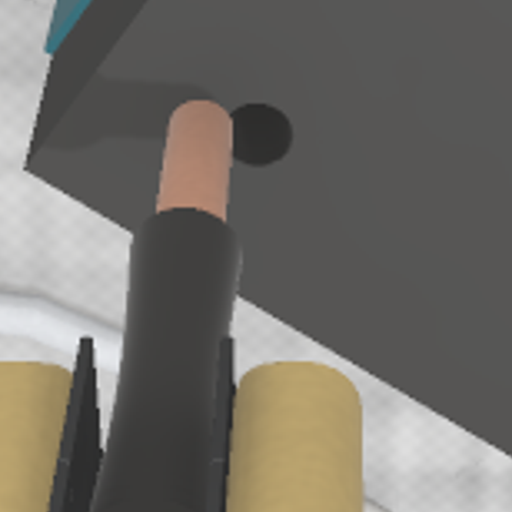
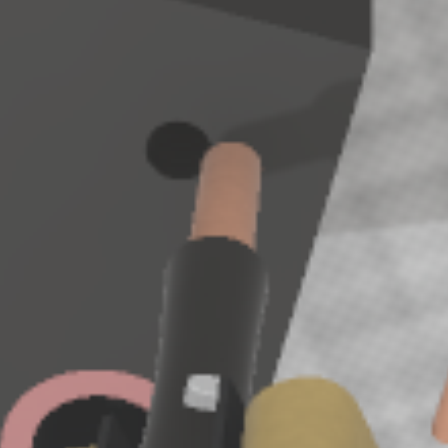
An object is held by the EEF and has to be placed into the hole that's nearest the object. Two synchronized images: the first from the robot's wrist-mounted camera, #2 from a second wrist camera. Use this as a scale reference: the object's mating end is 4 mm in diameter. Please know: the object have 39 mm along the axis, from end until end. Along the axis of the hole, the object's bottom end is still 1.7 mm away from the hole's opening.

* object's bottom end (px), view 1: (201, 127)
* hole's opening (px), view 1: (257, 135)
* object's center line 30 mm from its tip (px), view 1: (165, 429)
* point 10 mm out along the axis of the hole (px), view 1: (252, 219)
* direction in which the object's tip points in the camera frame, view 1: [0.00, -0.55, 0.84]
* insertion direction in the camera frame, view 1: [-0.01, -0.54, 0.84]
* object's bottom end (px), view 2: (232, 166)
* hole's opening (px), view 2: (178, 151)
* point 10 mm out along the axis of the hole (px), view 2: (163, 226)
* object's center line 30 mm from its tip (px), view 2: (196, 436)
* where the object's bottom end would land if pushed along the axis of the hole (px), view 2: (233, 154)
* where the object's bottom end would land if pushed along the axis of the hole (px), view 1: (202, 113)
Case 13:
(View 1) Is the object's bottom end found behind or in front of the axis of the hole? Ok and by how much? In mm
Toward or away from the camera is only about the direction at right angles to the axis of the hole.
in front, 1.2 mm
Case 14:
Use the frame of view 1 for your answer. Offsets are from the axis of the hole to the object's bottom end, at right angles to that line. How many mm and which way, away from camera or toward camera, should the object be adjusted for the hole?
1.2 mm away from the camera.
